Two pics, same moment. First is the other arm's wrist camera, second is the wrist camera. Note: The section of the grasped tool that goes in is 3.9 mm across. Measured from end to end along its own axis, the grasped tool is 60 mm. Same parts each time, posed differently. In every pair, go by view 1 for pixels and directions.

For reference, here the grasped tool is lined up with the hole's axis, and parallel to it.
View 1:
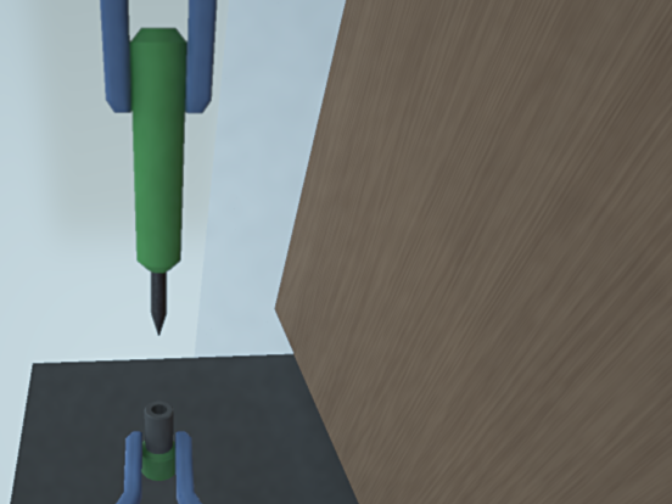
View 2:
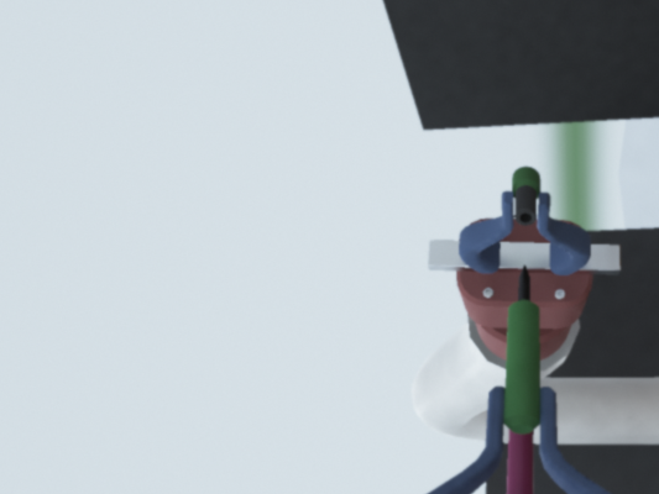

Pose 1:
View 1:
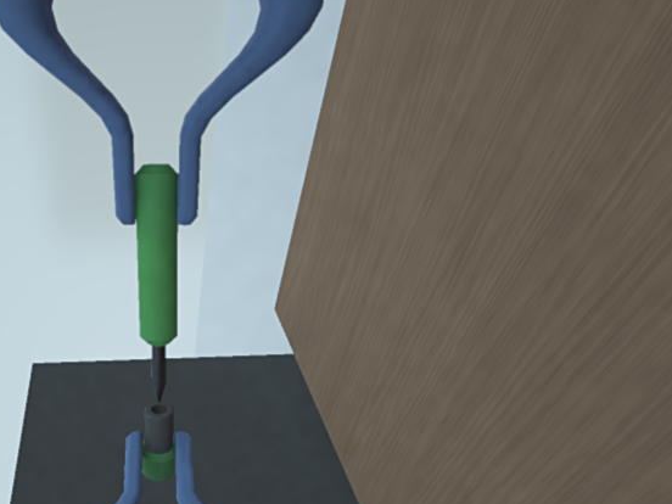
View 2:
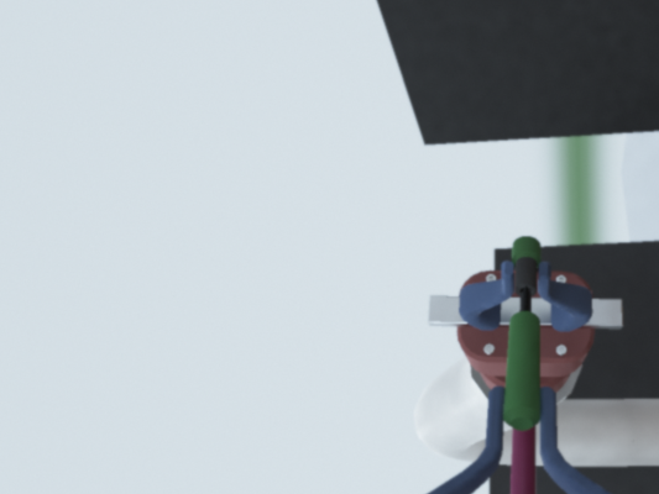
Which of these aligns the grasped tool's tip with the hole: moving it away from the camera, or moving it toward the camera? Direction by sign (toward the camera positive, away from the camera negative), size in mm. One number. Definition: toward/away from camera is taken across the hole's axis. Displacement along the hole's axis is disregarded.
3.0
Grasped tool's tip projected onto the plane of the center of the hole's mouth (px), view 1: (159, 402)
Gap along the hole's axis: 0.2 mm

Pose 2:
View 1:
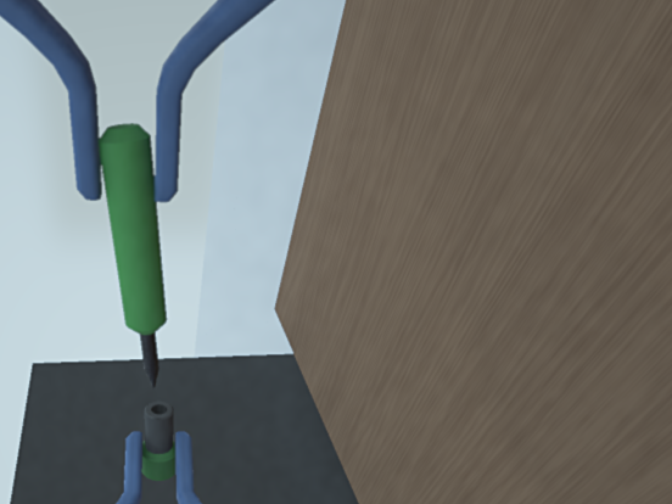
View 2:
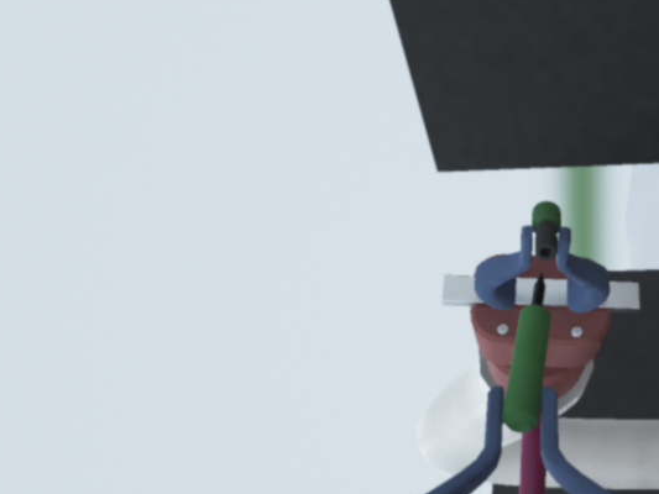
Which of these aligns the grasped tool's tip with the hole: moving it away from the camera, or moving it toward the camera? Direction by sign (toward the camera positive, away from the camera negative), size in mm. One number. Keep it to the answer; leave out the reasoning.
-2.0
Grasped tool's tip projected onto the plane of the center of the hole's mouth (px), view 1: (154, 413)
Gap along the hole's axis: 9.0 mm

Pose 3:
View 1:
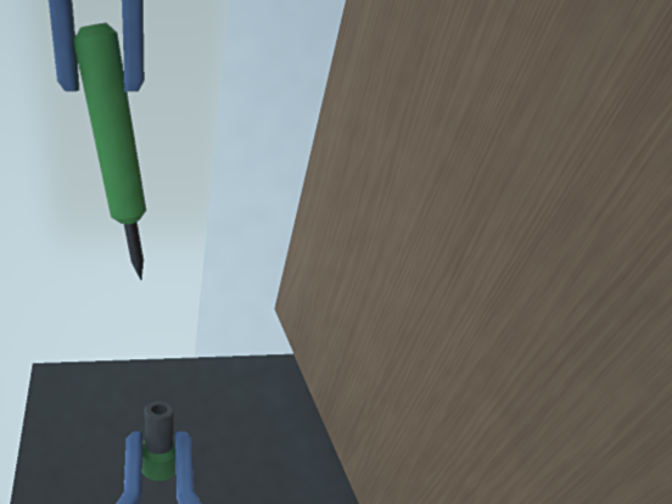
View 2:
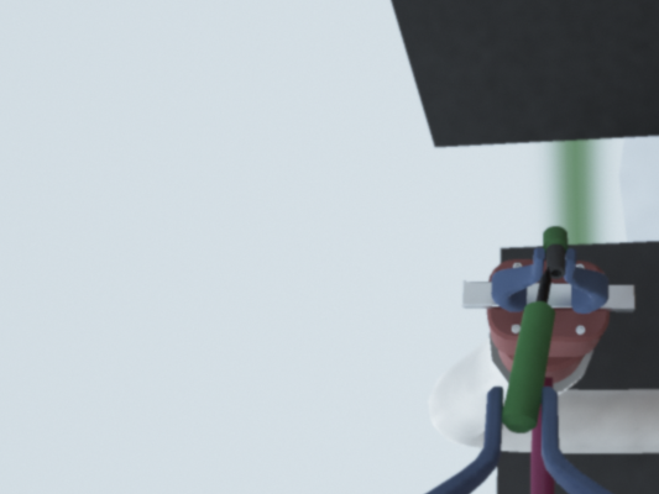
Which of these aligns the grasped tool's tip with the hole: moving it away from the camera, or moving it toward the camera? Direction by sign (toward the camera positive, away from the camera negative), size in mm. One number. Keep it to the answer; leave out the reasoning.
29.9
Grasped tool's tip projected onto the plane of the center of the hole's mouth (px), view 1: (142, 351)
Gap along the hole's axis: 24.6 mm

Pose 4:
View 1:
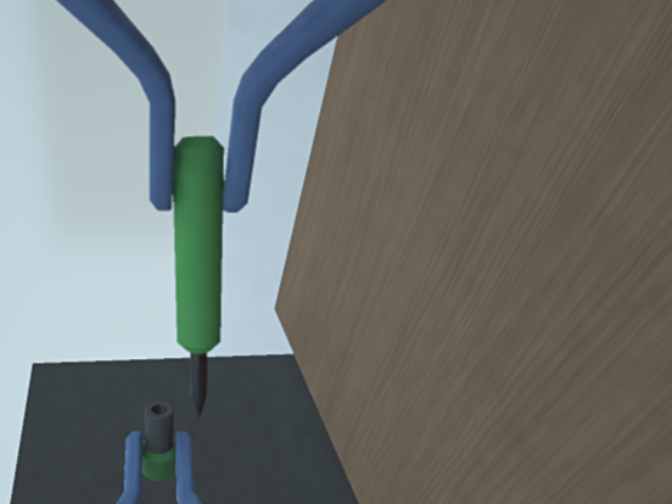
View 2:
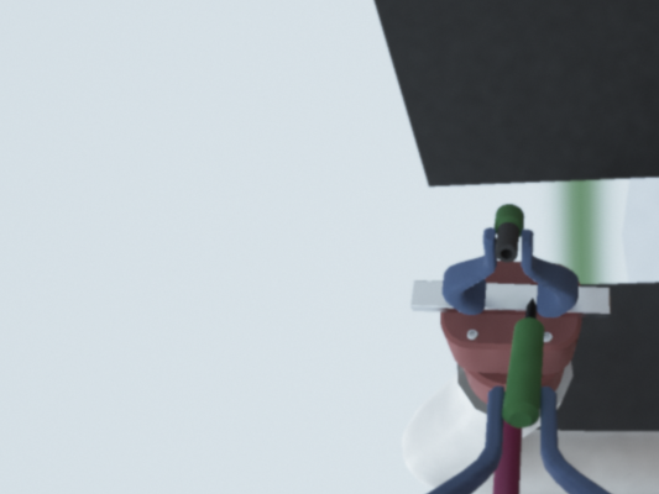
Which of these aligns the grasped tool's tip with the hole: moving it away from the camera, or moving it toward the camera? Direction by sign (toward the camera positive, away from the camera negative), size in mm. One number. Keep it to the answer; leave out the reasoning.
-12.5
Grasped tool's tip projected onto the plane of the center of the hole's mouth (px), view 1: (197, 441)
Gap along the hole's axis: 8.2 mm

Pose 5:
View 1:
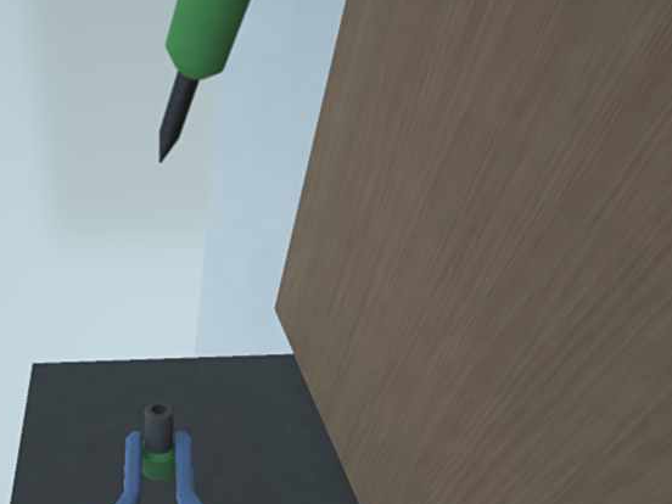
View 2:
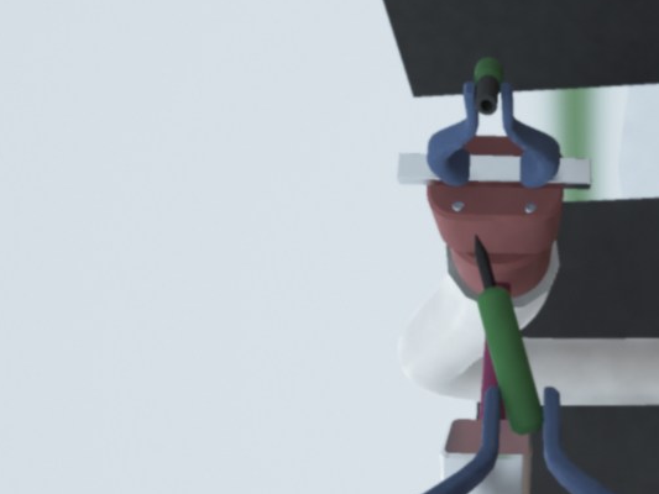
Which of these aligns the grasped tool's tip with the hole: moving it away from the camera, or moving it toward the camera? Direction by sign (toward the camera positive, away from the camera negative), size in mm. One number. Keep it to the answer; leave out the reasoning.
-2.6
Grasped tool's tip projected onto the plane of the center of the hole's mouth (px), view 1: (160, 415)
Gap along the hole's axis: 62.4 mm
